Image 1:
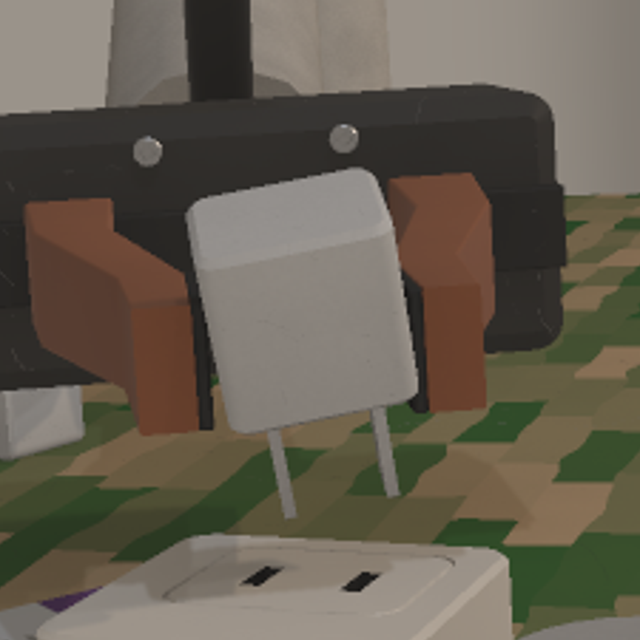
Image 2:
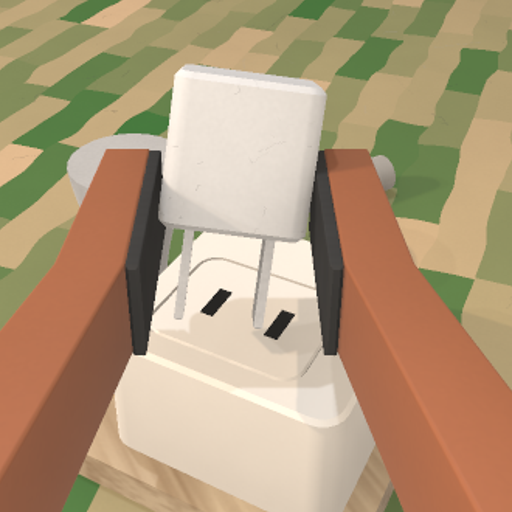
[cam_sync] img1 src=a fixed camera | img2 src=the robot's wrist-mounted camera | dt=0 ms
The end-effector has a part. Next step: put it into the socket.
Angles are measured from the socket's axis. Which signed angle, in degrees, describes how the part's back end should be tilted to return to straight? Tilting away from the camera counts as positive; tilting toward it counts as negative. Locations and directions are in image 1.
+20°

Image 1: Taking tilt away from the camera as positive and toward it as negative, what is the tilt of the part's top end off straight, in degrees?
-20°

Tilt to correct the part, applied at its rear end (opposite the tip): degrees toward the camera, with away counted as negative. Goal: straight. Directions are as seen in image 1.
-20°

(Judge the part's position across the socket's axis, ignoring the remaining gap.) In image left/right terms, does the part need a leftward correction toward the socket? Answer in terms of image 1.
Yes

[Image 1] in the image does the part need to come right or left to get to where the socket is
left

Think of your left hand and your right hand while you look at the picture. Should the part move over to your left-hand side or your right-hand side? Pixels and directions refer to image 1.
It should move over to the left-hand side.

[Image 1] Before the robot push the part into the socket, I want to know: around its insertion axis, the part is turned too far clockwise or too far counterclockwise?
Too far counterclockwise

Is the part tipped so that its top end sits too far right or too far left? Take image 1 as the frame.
left

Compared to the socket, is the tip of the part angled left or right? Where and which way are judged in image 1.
Right.

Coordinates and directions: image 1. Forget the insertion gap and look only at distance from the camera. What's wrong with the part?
Too far from the camera.

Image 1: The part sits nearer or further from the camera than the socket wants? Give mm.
Further, 10.0 mm.

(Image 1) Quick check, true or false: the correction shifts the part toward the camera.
True
